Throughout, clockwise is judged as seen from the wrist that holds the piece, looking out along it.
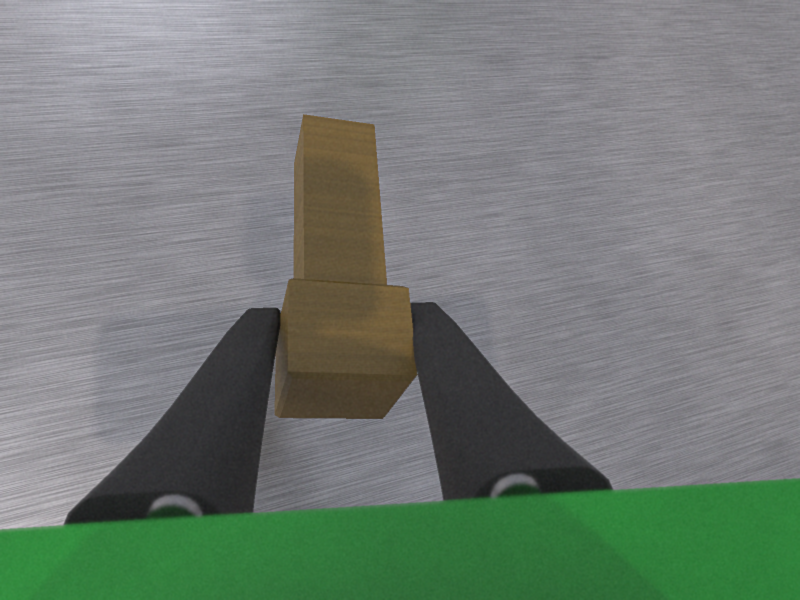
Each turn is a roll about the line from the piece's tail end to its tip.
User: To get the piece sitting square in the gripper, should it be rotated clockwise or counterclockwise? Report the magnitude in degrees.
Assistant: Counterclockwise, 12°
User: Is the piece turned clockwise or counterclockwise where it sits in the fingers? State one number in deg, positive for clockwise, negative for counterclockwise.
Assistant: 12
